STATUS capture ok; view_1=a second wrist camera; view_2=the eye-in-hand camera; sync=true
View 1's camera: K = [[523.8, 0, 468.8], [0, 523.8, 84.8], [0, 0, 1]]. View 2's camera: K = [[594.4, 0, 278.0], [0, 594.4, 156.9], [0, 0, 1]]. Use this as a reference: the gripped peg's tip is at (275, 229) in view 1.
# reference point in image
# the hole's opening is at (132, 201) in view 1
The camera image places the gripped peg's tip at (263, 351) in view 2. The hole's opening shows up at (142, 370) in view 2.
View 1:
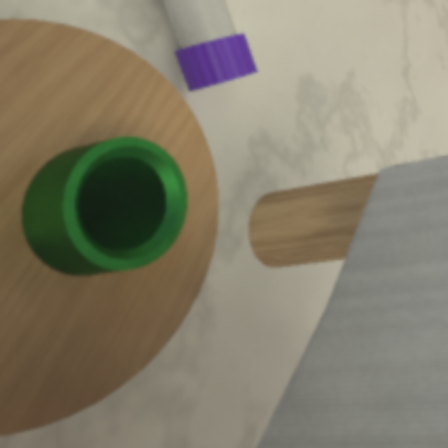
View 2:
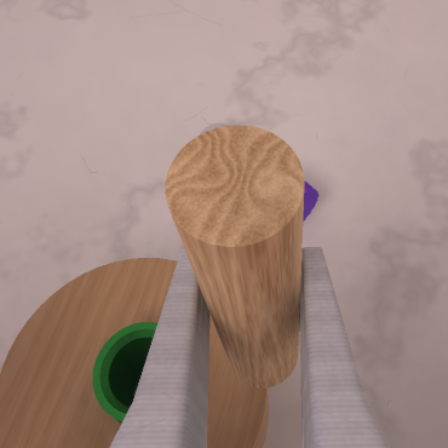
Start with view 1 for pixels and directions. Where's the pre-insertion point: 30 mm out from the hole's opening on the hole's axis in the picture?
(292, 170)
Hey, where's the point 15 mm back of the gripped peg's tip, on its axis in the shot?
(341, 219)
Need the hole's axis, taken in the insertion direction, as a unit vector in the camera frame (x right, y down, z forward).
[-0.93, 0.21, 0.31]
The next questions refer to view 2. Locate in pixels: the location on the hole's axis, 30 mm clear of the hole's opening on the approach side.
(106, 329)
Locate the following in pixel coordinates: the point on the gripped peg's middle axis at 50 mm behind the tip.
(247, 255)
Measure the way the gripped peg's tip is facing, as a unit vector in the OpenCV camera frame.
[0.02, 0.52, 0.85]
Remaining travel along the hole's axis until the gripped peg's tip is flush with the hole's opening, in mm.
6.2 mm
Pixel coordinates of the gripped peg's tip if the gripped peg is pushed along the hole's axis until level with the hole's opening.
(264, 358)
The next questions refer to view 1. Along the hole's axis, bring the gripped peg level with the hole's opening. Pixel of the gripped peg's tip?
(249, 233)
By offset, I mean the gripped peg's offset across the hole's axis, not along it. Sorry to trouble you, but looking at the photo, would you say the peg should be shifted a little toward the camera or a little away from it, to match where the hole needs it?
toward
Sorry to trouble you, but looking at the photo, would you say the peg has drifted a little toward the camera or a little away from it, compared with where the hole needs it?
away
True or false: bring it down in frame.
False
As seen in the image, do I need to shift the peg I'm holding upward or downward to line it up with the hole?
upward
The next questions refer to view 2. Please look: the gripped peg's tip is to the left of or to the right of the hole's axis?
Right
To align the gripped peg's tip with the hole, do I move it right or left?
Left
